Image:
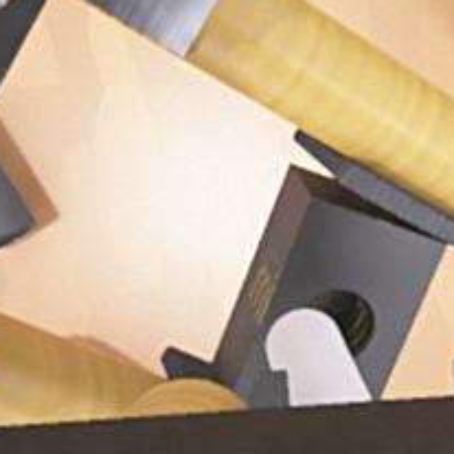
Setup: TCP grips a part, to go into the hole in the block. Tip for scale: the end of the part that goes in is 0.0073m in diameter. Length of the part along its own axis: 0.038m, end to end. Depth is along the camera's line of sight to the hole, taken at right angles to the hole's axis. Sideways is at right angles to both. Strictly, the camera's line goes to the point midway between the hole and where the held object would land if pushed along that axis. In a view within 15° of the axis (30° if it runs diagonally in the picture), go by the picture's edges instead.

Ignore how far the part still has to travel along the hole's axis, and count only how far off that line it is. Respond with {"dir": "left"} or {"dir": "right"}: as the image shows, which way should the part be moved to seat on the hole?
{"dir": "right"}

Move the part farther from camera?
Yes

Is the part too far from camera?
No
